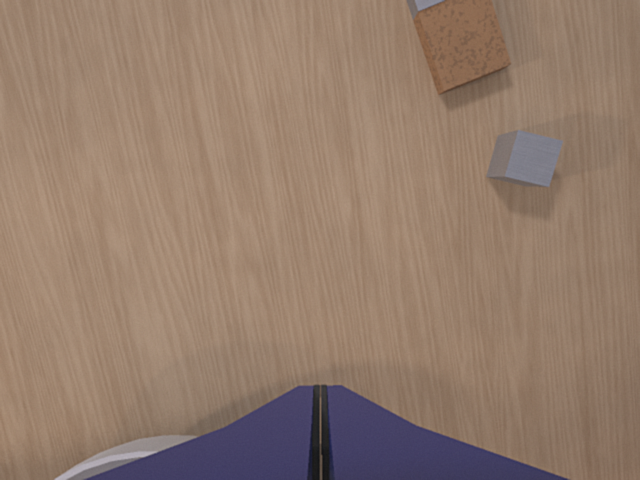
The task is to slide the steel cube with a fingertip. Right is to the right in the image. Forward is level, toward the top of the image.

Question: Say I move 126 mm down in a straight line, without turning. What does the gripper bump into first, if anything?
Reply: Nothing
